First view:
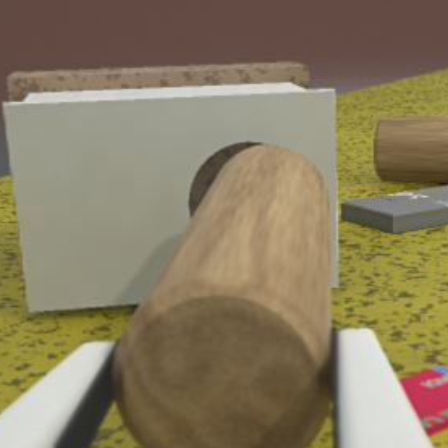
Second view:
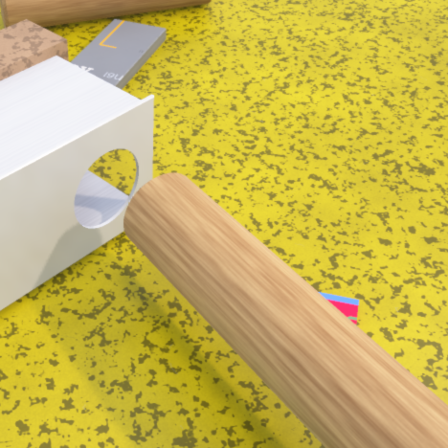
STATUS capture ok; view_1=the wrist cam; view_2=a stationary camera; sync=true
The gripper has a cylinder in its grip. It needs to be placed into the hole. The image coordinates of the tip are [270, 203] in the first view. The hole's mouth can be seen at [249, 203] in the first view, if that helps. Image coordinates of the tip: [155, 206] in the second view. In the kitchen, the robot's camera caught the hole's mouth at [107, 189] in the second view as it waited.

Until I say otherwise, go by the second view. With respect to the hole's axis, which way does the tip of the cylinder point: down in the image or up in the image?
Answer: Up

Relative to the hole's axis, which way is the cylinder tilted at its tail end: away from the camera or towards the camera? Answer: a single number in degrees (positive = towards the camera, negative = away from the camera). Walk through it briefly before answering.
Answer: If it were straight, the cylinder would be seen about 58° from end-on
It's seen about 50° from end-on
Its tail end leans 58 - 50 = 8° towards the camera, so its tip points away from the camera
=> 8

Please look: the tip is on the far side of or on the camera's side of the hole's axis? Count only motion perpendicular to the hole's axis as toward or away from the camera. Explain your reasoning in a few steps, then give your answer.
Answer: The second view: tip at [155, 206], hole at [107, 189]
The first view: tip at [270, 203], hole at [249, 203]
Let g be the gap along the axis, d the offset away from the second view's camera, and s the offset downward in the second view
s ≈ -4.6 mm
In the second view it looks 18.7 mm out along the axis: 0.81 g + 0.59 d + 0.01 s = 18.7
In the first view it looks 3.3 mm out along the axis: 0.22 g + 0.97 d + 0.12 s = 3.3
Solving: g = 24.3 mm, d = -1.5 mm
=> Camera's side

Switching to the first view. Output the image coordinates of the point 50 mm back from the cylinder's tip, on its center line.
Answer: [258, 246]

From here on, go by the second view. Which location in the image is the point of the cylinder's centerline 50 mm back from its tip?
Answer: [239, 287]

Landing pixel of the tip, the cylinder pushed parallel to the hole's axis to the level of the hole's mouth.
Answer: [111, 178]

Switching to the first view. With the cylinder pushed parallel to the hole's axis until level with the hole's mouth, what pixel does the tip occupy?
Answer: [257, 187]
